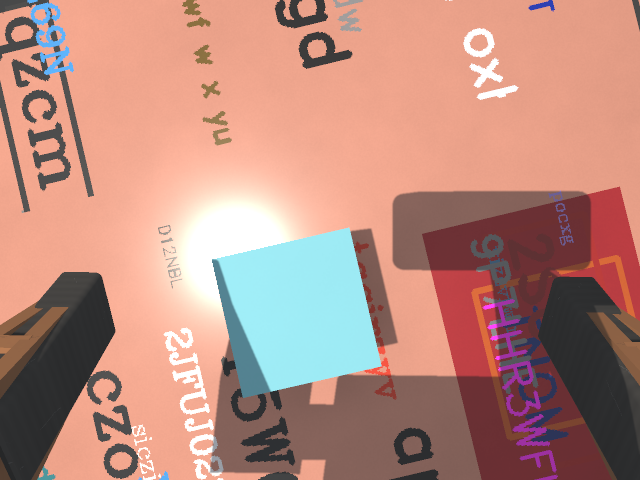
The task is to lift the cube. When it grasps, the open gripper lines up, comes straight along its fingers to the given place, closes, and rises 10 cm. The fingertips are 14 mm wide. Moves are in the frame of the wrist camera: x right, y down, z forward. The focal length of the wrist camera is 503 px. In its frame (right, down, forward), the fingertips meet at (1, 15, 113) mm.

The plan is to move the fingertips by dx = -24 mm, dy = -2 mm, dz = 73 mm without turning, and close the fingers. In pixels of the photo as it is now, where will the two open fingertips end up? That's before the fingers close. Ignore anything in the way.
(127, 273) and (391, 275)

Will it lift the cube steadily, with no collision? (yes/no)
yes

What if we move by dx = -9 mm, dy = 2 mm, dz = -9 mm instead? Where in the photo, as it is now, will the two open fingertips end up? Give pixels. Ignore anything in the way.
(50, 317) and (521, 322)

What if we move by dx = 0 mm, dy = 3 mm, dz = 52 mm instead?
(175, 292) and (472, 295)

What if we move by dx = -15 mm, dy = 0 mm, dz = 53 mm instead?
(132, 283) and (428, 286)
